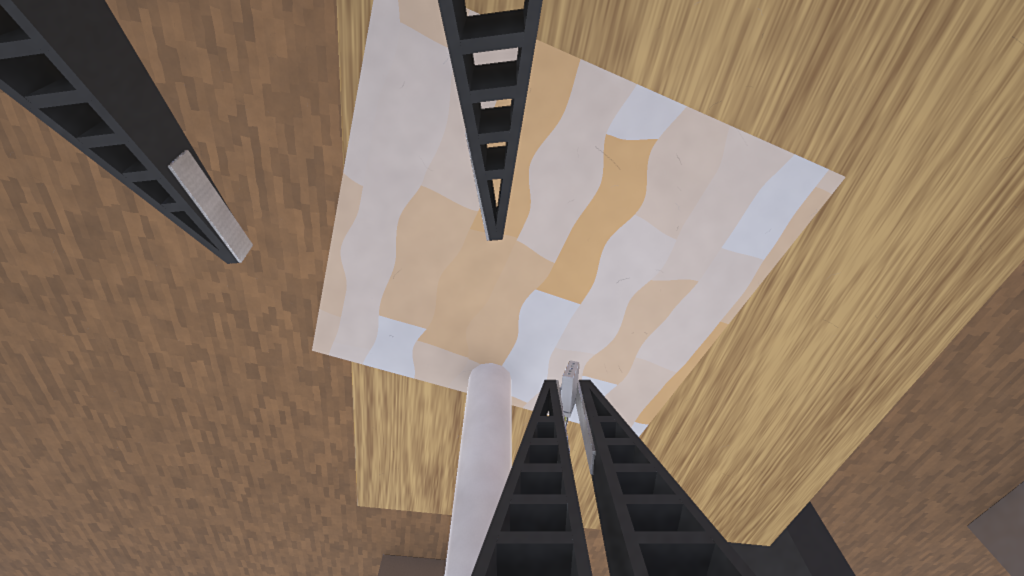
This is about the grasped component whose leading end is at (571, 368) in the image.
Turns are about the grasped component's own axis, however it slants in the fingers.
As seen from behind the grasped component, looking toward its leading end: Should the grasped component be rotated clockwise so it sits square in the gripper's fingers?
yes
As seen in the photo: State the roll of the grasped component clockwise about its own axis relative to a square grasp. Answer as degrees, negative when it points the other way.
20
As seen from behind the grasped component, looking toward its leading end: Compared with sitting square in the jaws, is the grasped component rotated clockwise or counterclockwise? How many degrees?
counterclockwise, 20°
